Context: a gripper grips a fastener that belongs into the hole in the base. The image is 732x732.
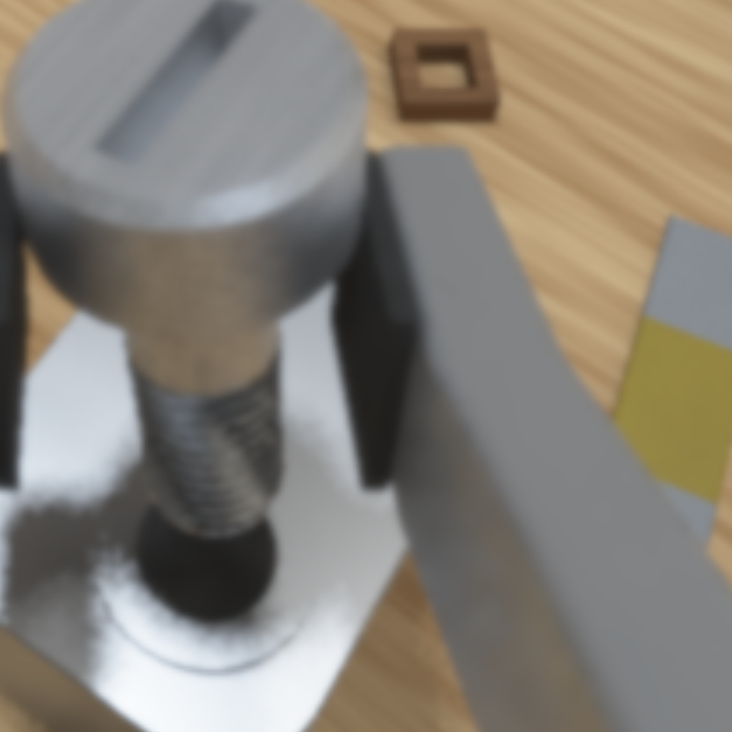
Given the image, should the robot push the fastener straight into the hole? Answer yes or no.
No. Tilt the fastener's back end 8 deg right and 7 deg closer to the camera, pivoting on its tip. Move the fastener 1 mm right and 3 mm closer to the camera. Then slide it straight in.

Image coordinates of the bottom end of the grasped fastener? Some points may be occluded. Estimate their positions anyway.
(214,474)

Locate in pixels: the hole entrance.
(206,549)

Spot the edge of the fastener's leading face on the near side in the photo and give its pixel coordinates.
(202,532)

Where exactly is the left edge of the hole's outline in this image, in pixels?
(136,533)

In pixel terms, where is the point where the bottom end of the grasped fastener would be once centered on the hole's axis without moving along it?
(215,502)

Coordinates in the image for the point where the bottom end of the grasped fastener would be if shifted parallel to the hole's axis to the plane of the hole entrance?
(205,522)

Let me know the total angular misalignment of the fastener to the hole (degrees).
11 deg
